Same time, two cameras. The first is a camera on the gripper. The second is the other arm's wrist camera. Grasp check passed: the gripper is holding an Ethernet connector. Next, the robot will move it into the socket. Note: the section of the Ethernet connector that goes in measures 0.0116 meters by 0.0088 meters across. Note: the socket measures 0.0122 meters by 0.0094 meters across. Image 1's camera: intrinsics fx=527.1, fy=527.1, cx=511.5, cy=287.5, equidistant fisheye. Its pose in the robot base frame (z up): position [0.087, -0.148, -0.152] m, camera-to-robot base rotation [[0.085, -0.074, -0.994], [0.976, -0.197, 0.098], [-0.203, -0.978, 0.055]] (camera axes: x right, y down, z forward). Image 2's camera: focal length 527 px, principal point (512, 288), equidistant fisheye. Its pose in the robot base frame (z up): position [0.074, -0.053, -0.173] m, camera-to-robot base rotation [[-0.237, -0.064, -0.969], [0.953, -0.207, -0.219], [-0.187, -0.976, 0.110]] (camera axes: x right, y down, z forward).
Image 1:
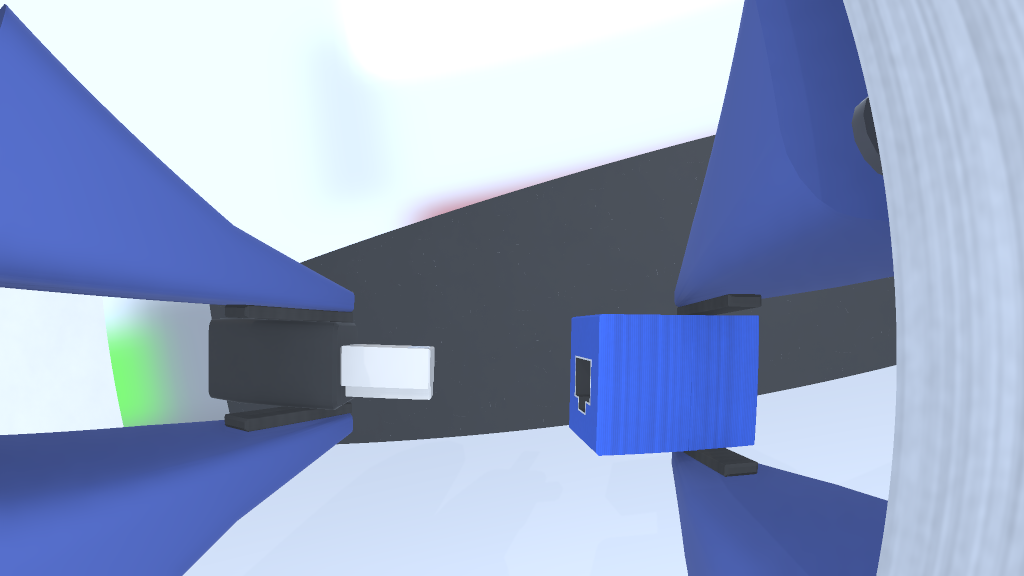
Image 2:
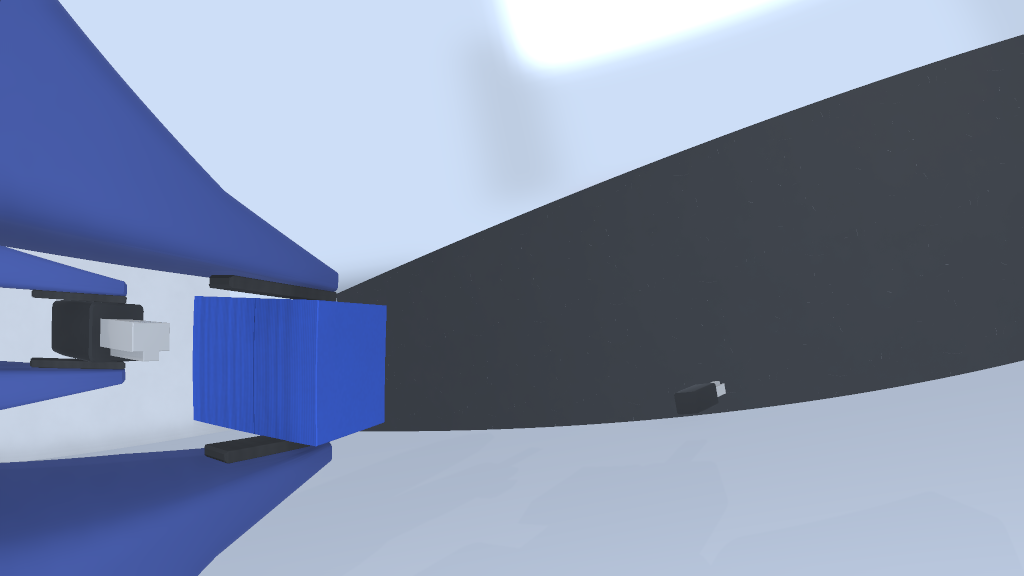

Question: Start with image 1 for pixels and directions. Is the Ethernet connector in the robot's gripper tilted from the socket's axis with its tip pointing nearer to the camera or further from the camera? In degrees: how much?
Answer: 0°
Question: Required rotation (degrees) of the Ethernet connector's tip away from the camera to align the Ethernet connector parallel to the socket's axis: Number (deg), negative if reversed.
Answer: 0
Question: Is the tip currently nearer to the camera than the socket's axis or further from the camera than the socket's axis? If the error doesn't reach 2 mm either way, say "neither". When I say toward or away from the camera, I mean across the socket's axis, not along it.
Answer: neither
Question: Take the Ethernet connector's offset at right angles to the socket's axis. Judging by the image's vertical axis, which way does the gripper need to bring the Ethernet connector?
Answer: Down
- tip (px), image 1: (432, 366)
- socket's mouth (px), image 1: (582, 379)
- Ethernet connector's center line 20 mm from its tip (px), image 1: (320, 362)
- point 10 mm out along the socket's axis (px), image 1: (527, 378)
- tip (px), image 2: (151, 337)
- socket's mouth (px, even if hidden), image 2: (233, 356)
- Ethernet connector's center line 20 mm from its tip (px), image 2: (108, 331)
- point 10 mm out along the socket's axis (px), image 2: (200, 352)
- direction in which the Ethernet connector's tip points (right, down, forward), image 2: [0.97, 0.01, -0.24]
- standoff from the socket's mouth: 27 mm
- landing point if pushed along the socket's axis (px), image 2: (230, 346)
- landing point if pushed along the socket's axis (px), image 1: (584, 368)
